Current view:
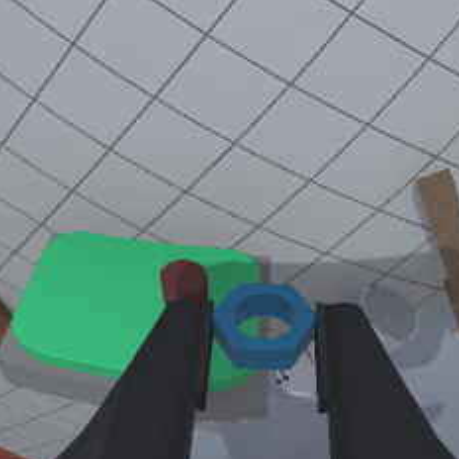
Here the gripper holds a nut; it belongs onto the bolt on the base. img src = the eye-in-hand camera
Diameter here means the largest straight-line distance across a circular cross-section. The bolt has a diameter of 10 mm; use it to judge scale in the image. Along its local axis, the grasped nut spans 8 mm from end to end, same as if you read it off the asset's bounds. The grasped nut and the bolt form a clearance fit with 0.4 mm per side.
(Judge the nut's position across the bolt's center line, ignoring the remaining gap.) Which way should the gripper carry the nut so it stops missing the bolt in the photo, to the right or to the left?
It should carry it to the left.
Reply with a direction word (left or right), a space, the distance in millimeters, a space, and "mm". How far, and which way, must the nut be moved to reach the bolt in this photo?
left 15 mm
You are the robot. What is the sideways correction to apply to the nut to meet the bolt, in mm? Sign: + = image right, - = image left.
-15 mm
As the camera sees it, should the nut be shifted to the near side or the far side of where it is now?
the far side
